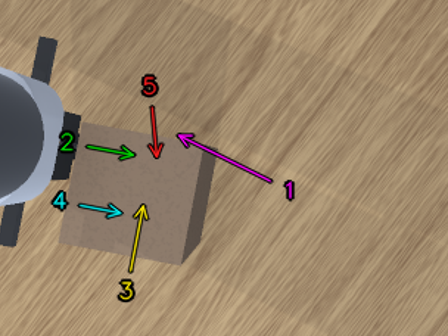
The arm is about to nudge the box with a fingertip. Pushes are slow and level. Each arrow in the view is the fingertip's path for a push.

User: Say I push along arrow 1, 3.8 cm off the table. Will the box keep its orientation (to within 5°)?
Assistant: No
